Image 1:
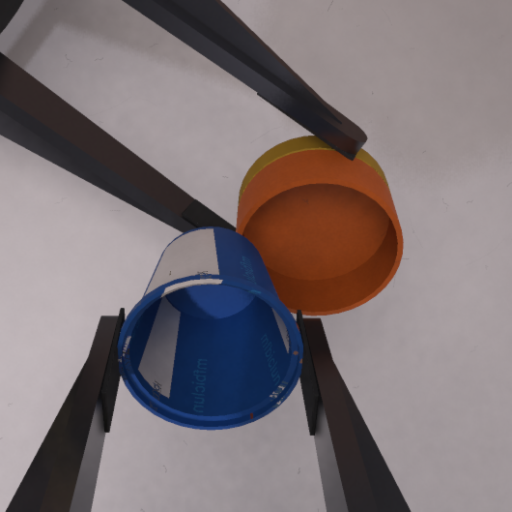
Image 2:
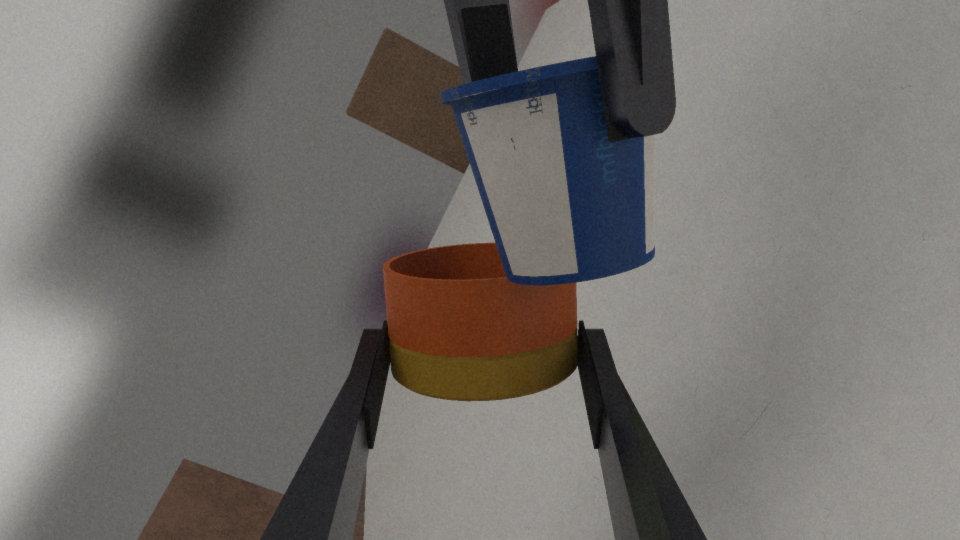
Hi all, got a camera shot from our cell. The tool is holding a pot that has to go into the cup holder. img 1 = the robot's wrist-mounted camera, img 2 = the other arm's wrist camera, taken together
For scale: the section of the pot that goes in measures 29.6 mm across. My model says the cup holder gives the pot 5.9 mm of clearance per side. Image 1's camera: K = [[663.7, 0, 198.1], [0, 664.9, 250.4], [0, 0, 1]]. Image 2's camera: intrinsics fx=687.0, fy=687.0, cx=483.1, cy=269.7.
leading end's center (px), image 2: [579, 264]
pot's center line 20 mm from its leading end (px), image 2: [563, 165]
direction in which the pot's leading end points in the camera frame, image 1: [0.02, -0.47, 0.88]
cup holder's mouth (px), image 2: [479, 259]
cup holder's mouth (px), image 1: [317, 251]
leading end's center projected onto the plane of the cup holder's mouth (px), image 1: [211, 270]
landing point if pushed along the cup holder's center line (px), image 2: [579, 274]
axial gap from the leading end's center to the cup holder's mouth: 0.0021 m
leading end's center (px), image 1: [210, 275]
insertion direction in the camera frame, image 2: [0.05, 0.98, 0.21]
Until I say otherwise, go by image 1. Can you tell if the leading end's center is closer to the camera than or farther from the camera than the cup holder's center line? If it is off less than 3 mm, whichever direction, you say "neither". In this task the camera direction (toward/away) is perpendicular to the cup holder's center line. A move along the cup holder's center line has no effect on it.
farther
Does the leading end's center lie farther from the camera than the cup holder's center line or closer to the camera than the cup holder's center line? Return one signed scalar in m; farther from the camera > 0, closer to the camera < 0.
0.0069
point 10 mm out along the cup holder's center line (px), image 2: [477, 216]
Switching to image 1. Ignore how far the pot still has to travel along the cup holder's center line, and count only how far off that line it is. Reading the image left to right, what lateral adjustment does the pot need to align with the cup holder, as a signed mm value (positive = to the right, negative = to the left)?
+28.6 mm
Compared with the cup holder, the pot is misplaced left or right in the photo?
Left
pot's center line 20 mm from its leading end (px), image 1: [210, 315]
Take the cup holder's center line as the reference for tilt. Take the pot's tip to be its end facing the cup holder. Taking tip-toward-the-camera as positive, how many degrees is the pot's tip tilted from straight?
-6 degrees
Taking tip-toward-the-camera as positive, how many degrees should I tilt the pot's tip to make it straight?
6 degrees
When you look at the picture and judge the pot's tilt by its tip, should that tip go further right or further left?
The tip should go further right.
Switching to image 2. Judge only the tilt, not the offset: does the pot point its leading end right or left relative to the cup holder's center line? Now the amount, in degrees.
8 degrees right
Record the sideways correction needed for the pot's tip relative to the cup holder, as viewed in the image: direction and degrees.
Left, 8°
